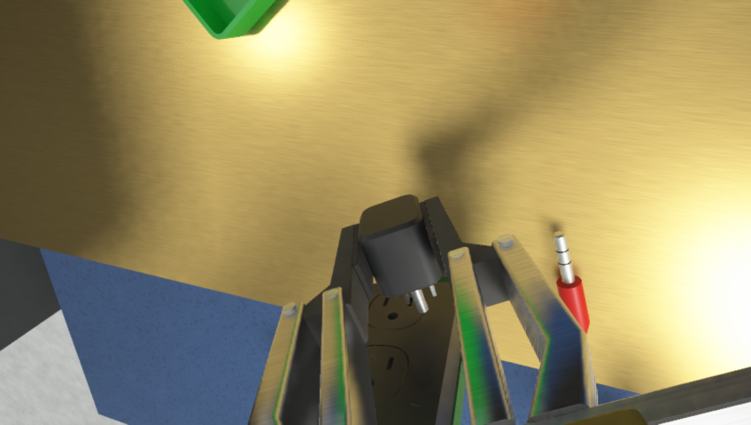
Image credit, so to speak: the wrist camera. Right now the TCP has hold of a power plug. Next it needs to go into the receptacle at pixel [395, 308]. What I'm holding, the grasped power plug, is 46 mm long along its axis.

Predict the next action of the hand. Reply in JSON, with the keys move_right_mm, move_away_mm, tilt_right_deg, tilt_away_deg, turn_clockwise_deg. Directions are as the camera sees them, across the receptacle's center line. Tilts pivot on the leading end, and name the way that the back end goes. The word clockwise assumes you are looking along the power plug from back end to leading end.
{"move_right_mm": -12.7, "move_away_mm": 11.0, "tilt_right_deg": 8, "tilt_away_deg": -3, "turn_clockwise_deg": 16}
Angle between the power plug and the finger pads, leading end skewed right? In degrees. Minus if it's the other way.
0.0
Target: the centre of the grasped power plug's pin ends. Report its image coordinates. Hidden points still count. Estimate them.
(422, 303)
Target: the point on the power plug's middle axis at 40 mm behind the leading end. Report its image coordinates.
(393, 226)
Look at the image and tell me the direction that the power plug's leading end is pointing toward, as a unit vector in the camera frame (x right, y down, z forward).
[0.35, 0.88, 0.33]
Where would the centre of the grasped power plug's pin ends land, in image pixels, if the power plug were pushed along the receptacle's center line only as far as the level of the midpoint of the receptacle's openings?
(425, 317)
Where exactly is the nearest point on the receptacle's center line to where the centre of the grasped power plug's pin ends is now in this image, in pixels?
(392, 294)
